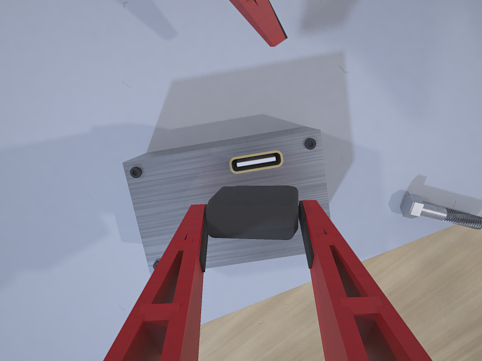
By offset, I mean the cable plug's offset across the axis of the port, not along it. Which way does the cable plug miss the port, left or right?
right
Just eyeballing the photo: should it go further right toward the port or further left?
It should go further left.
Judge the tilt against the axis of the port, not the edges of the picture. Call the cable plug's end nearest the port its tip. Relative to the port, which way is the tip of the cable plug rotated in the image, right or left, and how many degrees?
Right, 9.5 degrees
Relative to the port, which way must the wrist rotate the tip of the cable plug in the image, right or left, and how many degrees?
Left, 9.5 degrees
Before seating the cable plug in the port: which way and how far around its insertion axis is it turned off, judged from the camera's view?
clockwise 7.0°
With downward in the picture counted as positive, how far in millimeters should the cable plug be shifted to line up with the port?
-6.7 mm
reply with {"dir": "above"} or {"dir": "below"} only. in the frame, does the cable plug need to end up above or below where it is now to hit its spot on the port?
{"dir": "above"}
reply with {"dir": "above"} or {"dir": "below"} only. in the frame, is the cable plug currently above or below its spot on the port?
{"dir": "below"}
